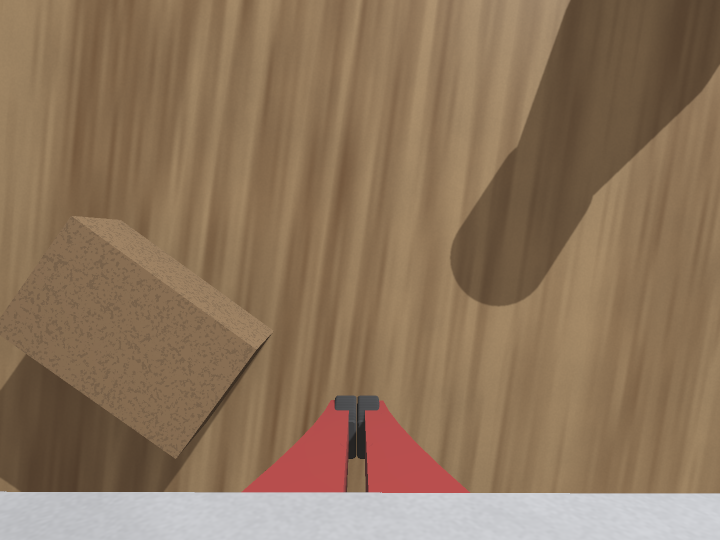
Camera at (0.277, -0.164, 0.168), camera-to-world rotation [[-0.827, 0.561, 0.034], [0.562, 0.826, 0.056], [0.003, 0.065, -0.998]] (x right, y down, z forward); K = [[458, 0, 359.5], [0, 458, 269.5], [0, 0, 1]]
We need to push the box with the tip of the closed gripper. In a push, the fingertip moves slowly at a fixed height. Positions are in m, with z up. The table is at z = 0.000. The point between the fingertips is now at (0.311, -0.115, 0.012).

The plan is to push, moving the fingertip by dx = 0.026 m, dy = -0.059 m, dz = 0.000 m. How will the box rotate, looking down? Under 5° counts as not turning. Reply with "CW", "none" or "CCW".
CCW
